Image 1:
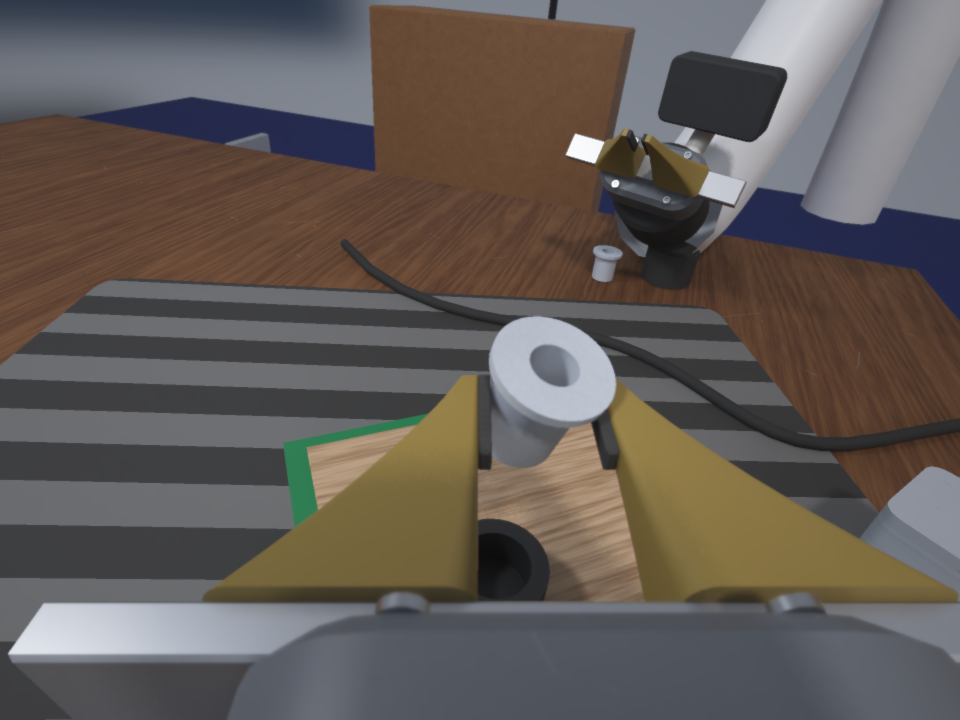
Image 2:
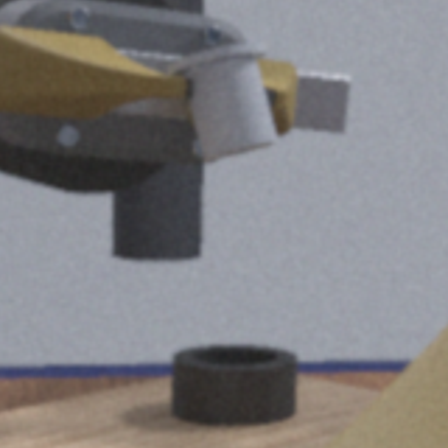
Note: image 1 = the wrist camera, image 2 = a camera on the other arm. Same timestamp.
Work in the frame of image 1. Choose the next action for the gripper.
Tilt the grasped item's rear end 12.9° to the left and 13.4° away from the viewer, pivoting on its leading end. Then push it straight in.
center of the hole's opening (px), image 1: (494, 563)
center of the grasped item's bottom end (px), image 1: (515, 430)
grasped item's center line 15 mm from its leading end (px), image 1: (542, 386)
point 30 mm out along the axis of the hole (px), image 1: (507, 480)
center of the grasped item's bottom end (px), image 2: (241, 150)
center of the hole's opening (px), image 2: (235, 356)
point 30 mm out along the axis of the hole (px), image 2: (240, 219)
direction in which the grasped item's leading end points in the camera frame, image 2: [0.26, 0.97, -0.03]
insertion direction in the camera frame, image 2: [-0.05, 1.00, 0.07]
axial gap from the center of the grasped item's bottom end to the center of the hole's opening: 45 mm
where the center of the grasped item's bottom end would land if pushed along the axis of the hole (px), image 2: (234, 356)
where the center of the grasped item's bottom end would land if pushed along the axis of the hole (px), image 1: (495, 566)
